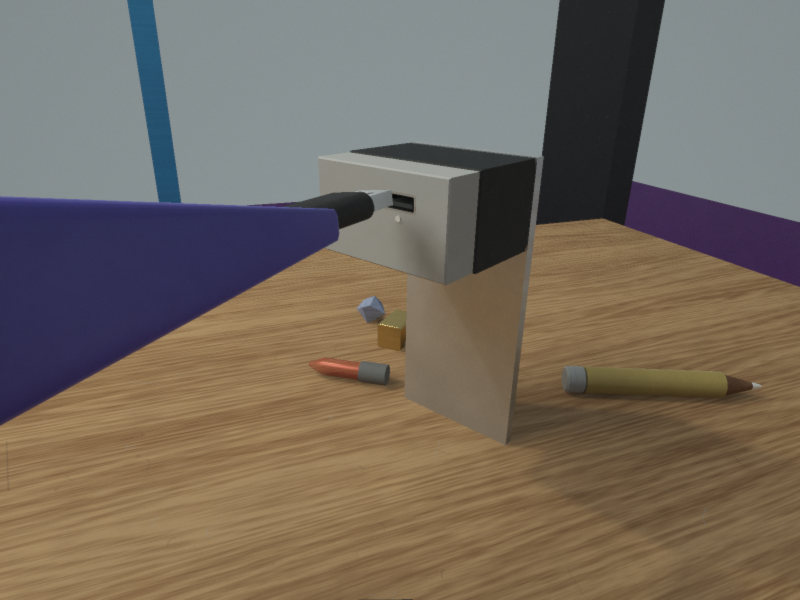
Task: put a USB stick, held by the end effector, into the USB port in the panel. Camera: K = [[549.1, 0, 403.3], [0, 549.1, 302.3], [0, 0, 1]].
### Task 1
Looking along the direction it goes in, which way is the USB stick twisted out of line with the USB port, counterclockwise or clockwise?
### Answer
It's twisted 9° counterclockwise out of line.

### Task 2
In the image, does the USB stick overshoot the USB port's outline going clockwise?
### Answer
No.

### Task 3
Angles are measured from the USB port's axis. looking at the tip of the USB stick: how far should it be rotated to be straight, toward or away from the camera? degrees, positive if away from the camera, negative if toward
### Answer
-6°

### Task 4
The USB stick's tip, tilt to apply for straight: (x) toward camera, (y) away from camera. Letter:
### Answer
x

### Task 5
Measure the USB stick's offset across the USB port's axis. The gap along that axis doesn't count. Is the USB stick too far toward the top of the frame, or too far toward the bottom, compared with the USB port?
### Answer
Too far toward the top

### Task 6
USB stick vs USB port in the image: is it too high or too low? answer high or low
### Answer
high

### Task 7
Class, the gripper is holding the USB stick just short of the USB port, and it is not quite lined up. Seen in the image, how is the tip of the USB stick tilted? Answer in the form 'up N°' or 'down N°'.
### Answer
up 3°

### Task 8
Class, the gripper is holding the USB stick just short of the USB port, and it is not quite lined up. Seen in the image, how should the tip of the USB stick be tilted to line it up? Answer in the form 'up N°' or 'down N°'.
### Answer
down 3°

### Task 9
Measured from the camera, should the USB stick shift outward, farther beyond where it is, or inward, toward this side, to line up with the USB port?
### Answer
Outward
